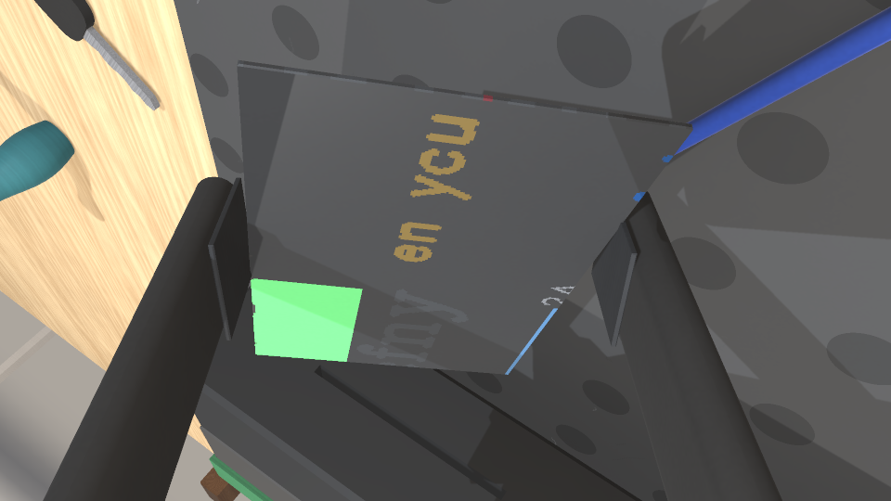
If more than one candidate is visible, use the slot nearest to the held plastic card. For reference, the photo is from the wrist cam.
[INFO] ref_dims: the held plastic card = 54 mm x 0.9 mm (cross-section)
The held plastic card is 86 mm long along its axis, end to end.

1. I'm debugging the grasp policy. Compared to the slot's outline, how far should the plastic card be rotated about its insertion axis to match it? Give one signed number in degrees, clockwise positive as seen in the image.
34°
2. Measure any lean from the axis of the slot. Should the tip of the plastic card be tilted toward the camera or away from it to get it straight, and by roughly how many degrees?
Toward the camera, 5°
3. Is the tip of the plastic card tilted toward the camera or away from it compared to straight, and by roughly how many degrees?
Away from the camera, 5°
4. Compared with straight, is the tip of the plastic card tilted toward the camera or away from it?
The tip is tilted 5° away from the camera.
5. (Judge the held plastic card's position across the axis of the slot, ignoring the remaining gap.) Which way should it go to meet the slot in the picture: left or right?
Right
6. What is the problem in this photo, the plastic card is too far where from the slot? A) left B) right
A
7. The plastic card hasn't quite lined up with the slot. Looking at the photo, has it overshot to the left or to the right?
It has overshot to the left.
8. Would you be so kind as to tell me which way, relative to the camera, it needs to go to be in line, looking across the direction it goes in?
Toward the camera
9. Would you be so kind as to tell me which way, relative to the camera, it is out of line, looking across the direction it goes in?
Away from the camera
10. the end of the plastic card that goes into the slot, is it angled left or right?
left
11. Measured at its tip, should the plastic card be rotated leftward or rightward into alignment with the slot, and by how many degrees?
Rightward, 8°
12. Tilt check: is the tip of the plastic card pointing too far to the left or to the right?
left
